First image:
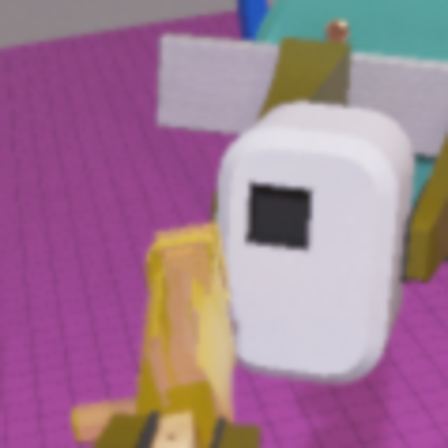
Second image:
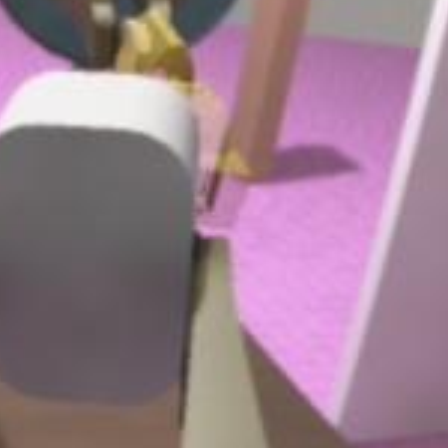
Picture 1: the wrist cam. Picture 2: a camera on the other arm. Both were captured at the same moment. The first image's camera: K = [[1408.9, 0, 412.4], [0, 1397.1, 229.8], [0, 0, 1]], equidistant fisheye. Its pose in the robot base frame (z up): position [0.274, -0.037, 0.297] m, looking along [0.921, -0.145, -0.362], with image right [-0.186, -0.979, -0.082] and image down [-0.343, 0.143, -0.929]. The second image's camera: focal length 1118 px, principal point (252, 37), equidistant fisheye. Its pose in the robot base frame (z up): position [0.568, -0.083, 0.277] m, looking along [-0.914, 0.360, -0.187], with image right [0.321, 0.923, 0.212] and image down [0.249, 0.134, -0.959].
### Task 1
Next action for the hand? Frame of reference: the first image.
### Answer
Tilt the held part's tail end 15 deg to the left and 2 deg toward the top of the picture, pivoting on its tip. Turn it 13 deg clockwise, as seen from its tail end. Move the held part 11 mm to the right and 5 mm toward the top of the picture. Then push it straight in.

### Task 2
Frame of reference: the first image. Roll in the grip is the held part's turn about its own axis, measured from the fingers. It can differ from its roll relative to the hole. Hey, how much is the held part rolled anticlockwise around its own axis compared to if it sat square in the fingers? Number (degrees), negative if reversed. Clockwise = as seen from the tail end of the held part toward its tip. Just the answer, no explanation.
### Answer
12
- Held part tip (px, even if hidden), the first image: (193, 255)
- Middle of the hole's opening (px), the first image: (278, 216)
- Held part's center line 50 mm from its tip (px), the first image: (186, 425)
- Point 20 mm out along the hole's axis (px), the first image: (241, 262)
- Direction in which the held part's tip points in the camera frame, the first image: [-0.13, -0.32, 0.94]
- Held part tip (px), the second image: (213, 199)
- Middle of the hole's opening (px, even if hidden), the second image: (127, 156)
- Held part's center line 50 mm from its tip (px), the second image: (143, 76)
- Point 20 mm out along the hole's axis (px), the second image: (142, 100)
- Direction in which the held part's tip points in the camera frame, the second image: [0.26, 0.28, -0.92]
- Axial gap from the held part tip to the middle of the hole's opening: 2 mm
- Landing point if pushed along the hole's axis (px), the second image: (213, 206)
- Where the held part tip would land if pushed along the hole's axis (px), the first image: (197, 250)
